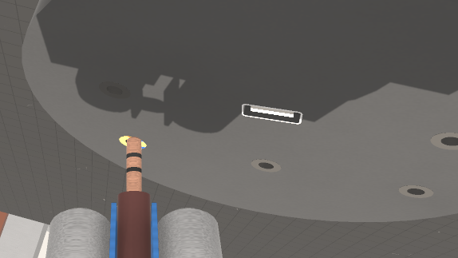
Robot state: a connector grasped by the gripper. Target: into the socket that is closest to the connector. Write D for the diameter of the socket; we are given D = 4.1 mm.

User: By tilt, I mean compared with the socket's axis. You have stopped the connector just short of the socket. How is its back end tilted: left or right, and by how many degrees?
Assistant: Right, 14°

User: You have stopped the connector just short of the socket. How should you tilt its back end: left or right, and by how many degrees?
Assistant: Left, 14°

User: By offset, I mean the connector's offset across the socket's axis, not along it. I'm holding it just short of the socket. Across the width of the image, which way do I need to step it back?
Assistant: To the left.

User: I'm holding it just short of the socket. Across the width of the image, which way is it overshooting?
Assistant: To the right.

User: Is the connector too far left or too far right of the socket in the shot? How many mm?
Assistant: Right, 7.7 mm

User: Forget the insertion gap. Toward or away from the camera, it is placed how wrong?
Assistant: Too far away from the camera

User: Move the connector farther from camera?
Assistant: No
